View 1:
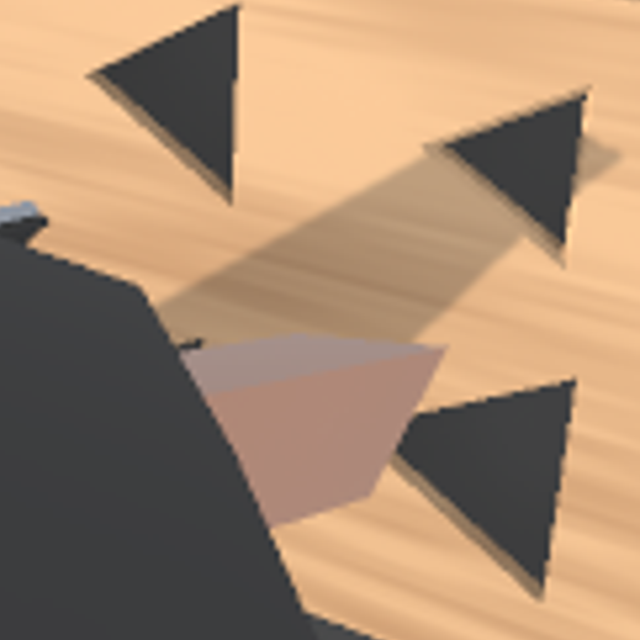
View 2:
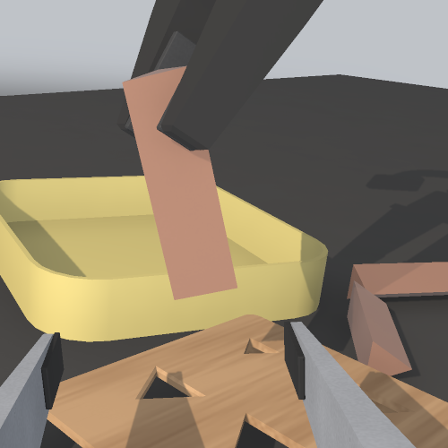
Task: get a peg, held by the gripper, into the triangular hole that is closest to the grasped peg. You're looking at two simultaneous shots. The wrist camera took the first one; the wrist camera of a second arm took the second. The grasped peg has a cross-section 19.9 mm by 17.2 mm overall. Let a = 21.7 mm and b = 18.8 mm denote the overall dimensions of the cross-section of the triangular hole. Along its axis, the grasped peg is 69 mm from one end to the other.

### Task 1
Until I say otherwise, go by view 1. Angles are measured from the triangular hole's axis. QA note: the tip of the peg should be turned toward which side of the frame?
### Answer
Left

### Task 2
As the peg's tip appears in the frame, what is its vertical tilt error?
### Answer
Tip tilted down

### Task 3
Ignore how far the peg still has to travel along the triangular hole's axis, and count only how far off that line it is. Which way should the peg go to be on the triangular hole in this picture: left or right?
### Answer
right

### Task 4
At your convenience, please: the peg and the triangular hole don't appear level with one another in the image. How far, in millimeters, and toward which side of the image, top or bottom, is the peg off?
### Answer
Toward the bottom, 13.0 mm

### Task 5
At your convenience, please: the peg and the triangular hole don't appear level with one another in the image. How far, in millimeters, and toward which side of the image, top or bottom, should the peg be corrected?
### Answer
Toward the top, 13.0 mm

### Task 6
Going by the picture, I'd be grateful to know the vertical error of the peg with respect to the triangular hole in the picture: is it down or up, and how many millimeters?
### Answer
Down, 13.0 mm

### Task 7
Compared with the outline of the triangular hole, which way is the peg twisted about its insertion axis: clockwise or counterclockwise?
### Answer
It's twisted clockwise.

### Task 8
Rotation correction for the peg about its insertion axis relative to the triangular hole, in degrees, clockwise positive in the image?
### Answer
-16

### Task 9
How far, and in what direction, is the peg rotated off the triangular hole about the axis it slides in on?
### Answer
16 degrees clockwise
